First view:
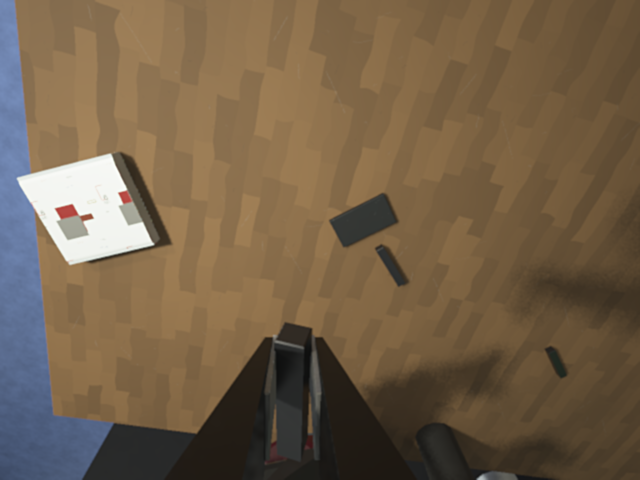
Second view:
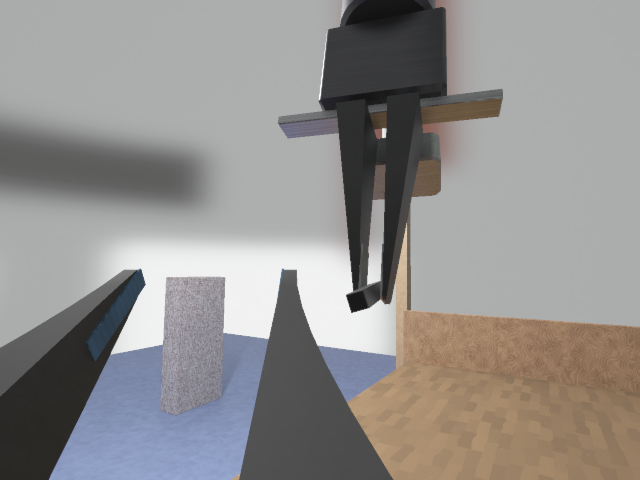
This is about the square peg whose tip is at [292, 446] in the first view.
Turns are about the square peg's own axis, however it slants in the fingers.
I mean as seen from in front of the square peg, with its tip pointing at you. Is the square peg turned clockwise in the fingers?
no
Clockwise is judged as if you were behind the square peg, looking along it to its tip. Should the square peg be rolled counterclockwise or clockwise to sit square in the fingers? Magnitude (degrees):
counterclockwise, 18 degrees
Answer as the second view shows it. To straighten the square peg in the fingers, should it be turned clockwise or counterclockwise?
clockwise
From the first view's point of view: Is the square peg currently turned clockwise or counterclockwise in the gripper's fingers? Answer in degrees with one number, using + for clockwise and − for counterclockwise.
18
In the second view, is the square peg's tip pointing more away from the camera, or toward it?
toward
